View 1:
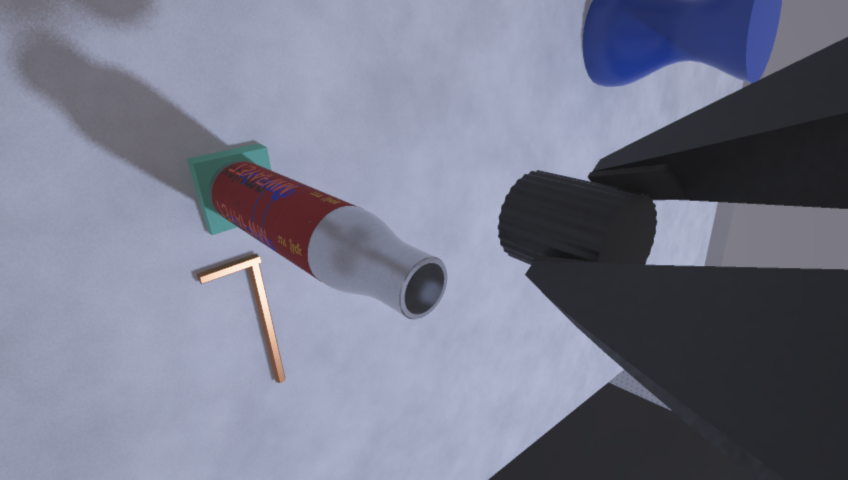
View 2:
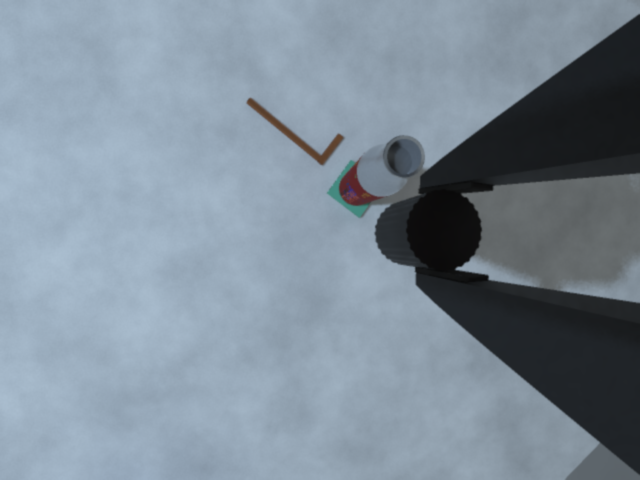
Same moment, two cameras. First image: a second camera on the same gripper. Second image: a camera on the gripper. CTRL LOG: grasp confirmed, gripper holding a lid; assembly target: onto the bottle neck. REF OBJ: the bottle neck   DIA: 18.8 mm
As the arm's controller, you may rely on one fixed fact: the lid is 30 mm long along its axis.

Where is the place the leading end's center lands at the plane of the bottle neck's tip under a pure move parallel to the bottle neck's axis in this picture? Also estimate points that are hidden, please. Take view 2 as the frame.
[395, 232]

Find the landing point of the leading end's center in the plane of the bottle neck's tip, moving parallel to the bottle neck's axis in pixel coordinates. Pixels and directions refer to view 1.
[492, 203]

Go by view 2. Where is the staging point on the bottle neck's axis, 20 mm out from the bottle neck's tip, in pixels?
[421, 145]

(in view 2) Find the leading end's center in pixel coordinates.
[405, 233]

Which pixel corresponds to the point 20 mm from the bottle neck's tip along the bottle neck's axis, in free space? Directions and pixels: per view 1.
[480, 318]

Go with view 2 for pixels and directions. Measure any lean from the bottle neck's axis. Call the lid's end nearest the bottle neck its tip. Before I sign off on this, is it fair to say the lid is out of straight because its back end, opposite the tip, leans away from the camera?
Yes

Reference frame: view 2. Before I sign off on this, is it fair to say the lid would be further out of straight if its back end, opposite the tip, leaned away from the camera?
Yes

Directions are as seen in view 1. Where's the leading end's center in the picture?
[529, 215]

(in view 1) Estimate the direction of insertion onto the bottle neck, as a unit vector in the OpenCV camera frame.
[-0.69, -0.30, 0.66]

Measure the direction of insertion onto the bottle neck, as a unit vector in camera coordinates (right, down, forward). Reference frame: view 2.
[-0.07, -0.04, 1.00]

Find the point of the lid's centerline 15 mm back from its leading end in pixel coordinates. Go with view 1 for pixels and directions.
[574, 229]

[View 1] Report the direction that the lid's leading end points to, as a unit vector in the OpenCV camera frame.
[-0.62, -0.29, 0.73]

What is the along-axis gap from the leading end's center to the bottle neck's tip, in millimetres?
13.1

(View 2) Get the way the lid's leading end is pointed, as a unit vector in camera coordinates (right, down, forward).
[-0.16, 0.01, 0.99]

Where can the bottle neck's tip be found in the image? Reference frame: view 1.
[425, 288]

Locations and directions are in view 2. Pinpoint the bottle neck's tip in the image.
[404, 156]

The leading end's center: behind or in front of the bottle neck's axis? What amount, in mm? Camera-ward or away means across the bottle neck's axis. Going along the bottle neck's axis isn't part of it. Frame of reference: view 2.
13.4 mm in front

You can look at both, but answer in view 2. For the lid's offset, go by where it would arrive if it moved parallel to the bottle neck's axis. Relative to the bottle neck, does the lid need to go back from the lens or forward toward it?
Back from the lens, 13.4 mm.

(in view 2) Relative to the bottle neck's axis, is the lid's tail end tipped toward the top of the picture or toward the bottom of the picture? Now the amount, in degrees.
1° up

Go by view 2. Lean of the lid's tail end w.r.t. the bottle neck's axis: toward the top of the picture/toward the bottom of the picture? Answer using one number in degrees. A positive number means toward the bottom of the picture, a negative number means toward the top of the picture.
-1
